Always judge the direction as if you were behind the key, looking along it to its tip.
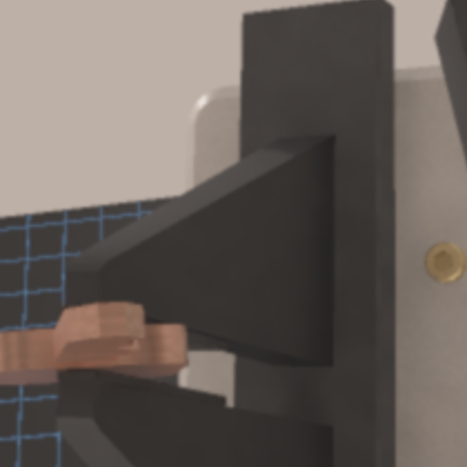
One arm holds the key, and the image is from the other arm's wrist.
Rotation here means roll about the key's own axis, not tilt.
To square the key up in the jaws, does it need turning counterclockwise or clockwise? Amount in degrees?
6° counterclockwise
